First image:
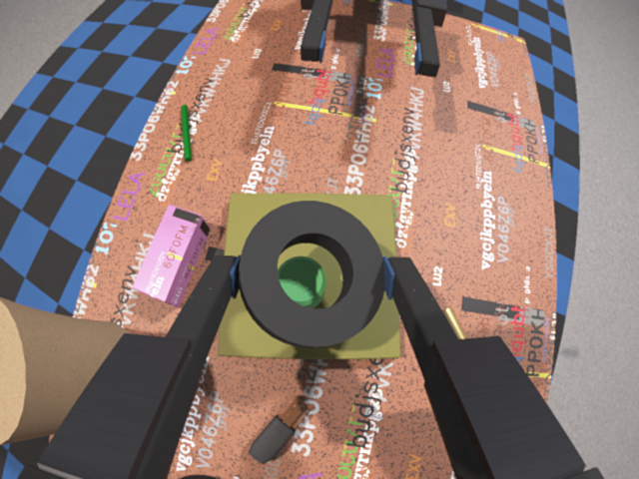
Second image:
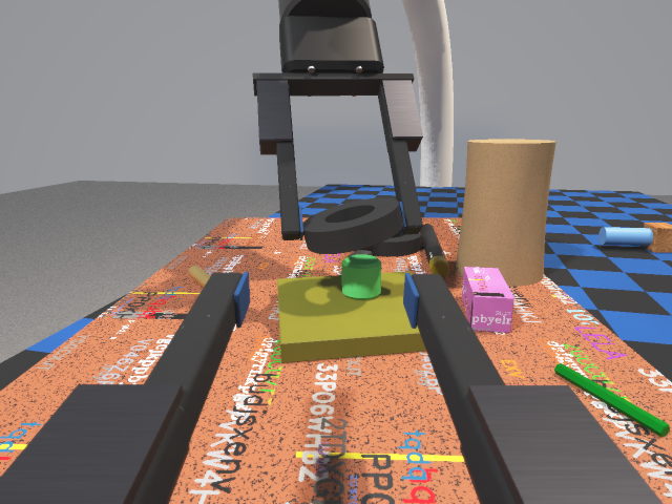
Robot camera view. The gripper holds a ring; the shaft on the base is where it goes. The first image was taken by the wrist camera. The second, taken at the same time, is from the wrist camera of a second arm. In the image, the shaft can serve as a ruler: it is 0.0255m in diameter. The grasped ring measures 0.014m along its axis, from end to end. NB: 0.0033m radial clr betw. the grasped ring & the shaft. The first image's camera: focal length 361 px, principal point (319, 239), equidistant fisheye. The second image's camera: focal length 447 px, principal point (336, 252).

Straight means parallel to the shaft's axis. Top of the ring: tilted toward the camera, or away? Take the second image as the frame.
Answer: Toward

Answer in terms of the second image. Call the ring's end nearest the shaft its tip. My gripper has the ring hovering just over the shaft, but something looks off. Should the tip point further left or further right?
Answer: Further left.
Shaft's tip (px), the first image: (300, 279)
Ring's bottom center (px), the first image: (308, 277)
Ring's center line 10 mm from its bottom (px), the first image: (313, 272)
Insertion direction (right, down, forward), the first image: [-0.02, 0.33, 0.94]
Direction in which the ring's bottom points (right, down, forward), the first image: [-0.26, 0.32, 0.91]
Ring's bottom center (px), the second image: (354, 234)
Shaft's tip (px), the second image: (361, 259)
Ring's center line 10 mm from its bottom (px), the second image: (351, 219)
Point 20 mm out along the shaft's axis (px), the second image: (361, 229)
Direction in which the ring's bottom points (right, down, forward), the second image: [0.25, 0.92, 0.32]
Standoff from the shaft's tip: 15.9 mm
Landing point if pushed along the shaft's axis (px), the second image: (354, 258)
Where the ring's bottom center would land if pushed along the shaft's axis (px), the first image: (308, 285)
